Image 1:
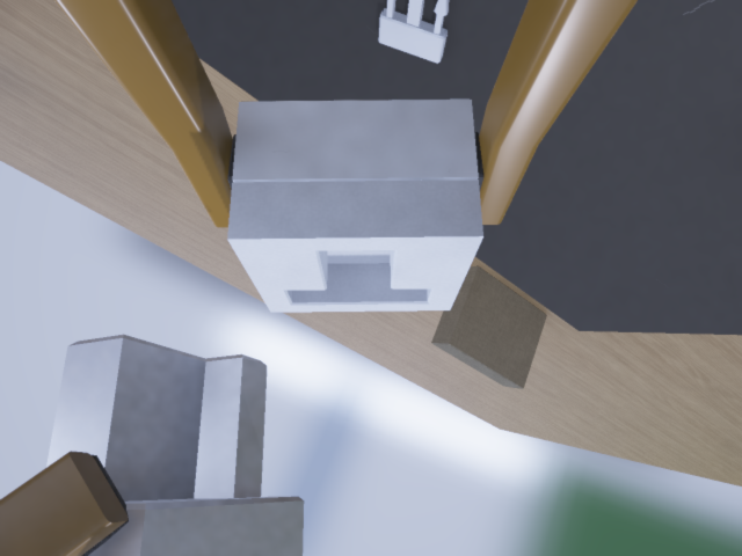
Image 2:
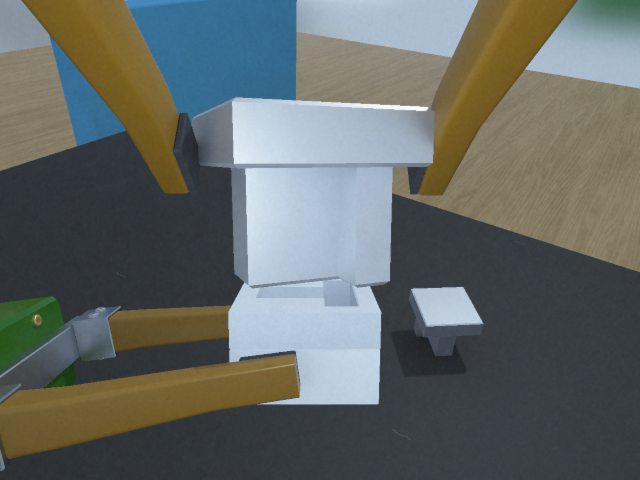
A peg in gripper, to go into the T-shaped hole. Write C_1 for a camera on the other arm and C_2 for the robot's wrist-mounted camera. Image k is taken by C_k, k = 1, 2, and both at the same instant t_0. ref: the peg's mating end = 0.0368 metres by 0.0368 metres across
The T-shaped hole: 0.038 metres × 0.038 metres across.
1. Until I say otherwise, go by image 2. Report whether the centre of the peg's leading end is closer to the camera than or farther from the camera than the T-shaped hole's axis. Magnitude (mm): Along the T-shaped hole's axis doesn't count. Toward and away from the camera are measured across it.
47.3 mm closer

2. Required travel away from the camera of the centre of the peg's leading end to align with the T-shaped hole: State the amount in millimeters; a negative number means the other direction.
47.3

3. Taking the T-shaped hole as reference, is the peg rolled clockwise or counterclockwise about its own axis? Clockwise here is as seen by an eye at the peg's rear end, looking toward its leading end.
Counterclockwise

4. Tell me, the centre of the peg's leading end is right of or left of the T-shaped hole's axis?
Left

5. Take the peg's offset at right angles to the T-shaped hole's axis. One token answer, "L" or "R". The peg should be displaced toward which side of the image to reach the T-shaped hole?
R
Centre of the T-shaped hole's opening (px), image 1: (358, 281)
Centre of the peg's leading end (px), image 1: (158, 353)
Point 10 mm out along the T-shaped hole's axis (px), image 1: (358, 319)
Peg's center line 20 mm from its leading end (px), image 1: (148, 441)
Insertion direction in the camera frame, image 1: [-0.01, -0.94, 0.34]
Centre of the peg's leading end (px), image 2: (302, 276)
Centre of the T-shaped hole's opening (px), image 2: (306, 291)
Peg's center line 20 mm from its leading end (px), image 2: (302, 209)
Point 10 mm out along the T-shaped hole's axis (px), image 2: (306, 266)
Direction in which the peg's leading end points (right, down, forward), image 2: [0.00, 0.99, 0.17]
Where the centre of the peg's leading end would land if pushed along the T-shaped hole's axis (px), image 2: (302, 335)
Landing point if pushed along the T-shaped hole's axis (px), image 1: (167, 282)
